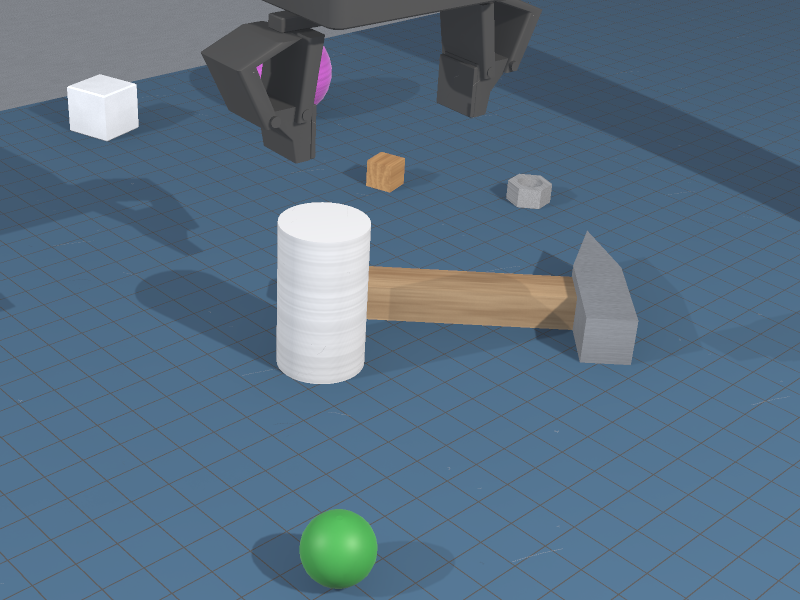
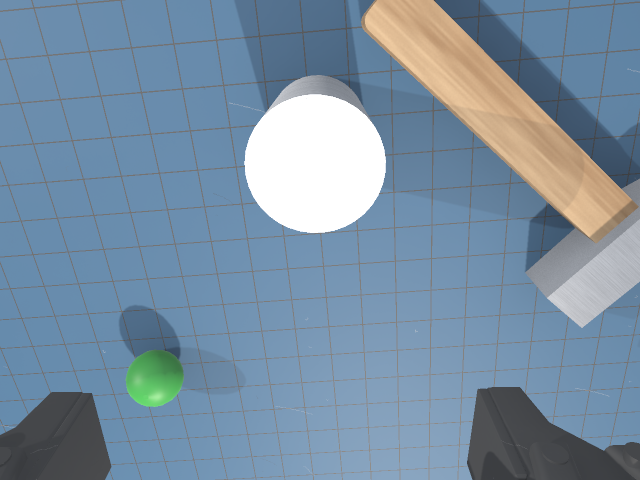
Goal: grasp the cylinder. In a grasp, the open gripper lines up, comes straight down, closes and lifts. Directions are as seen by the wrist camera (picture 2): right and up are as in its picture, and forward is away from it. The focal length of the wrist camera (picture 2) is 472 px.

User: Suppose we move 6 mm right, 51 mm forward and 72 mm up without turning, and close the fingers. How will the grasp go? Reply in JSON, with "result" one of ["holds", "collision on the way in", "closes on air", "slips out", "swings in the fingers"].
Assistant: {"result": "holds"}

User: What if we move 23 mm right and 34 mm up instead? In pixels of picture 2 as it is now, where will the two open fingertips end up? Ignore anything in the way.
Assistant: (201, 287) and (570, 282)

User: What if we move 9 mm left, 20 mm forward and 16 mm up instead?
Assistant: (103, 345) and (415, 341)

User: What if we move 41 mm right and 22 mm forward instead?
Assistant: (284, 398) and (592, 395)

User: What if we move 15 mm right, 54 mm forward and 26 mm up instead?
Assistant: (217, 294) and (465, 290)

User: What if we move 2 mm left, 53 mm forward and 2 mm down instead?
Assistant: (168, 374) and (418, 371)

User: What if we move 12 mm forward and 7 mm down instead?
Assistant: (123, 438) and (456, 435)

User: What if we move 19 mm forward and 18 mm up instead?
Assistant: (134, 338) and (449, 334)
